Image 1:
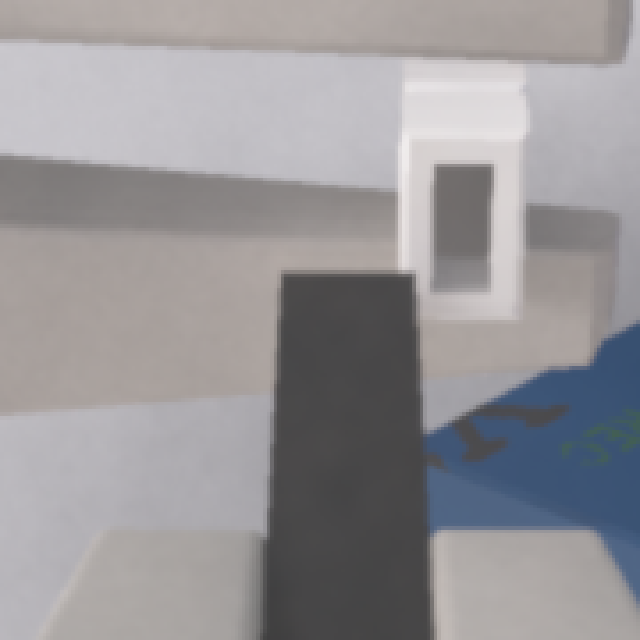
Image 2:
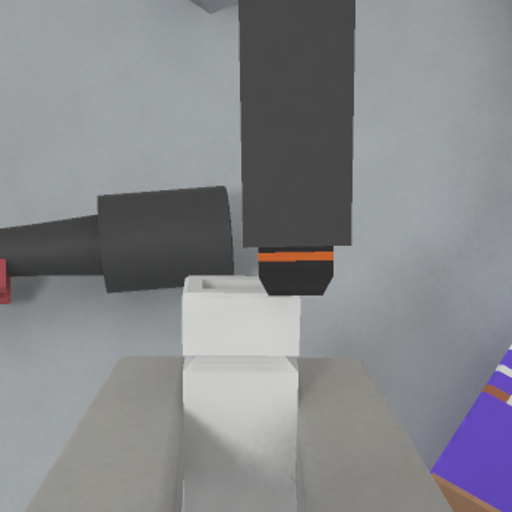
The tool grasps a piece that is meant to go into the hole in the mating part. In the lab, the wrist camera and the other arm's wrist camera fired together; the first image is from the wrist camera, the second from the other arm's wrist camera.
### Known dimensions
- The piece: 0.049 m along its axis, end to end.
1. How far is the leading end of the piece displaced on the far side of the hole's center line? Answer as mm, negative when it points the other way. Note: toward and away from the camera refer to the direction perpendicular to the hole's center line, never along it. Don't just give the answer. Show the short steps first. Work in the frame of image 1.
Image 1: tip at [348, 317], hole at [462, 229]
Image 2: tip at [295, 293], hole at [241, 284]
Let g be the gap along the axis, d the offset away from image 1's camera, and s the offset to the right in image 1
s ≈ -6.0 mm
In image 1 it looks 4.6 mm out along the axis: 0.38 g + 0.92 d + 0.05 s = 4.6
In image 2 it looks -0.8 mm out along the axis: 0.96 g - 0.01 d + 0.27 s = -0.8
Solving: g = 0.9 mm, d = 5.0 mm
=> 5.0
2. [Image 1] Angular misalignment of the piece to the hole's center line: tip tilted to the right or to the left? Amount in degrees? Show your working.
Tip at [348, 317]
30 mm back along its center line: [347, 578]
If it were straight, that would be at [326, 594]
The difference has a component of 21.3 px to the right
At about 22.16 px/mm, that's 21.3 / 22.16 = 1.0 mm
Its back end leans asin(1.0 / 30) = 2° that way, so its tip points to the left
=> 2° left
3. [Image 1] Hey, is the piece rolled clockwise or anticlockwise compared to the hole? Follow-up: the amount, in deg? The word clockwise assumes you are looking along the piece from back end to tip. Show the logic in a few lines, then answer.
Across its tip, its midline runs from [332, 317] to [364, 317]
Matched to the hole, that would run from [332, 317] to [364, 317]
So it's rolled about 0°
=> 0°
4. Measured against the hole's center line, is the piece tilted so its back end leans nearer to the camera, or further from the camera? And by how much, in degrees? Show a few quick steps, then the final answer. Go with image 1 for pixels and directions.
If it were straight, the piece would be seen about 24° from end-on
It's seen about 23° from end-on
Its back end leans 24 - 23 = 1° nearer to the camera, so its tip points further from the camera
=> 1° nearer
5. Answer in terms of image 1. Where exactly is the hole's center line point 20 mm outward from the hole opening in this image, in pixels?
[462, 393]
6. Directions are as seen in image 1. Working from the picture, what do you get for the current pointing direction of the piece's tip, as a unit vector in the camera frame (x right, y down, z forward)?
[-0.01, -0.52, 0.85]
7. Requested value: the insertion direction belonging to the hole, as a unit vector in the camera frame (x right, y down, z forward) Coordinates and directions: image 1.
[0.02, -0.55, 0.84]
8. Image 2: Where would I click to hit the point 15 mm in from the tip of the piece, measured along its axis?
[295, 119]
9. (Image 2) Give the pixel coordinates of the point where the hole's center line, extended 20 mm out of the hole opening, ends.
[243, 61]
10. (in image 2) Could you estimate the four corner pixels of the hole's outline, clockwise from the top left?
[202, 279], [280, 280], [281, 289], [201, 288]
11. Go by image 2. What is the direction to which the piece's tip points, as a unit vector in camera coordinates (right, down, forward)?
[0.02, 0.93, 0.36]
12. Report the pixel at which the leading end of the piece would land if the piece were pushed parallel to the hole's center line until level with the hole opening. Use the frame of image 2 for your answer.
[295, 303]
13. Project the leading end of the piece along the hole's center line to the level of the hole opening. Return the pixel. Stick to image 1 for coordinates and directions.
[348, 310]
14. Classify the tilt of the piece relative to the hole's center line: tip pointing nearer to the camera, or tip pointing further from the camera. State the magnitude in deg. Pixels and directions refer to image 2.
2° nearer
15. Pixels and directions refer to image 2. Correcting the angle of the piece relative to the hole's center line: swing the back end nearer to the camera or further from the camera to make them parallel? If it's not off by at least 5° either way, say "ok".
ok
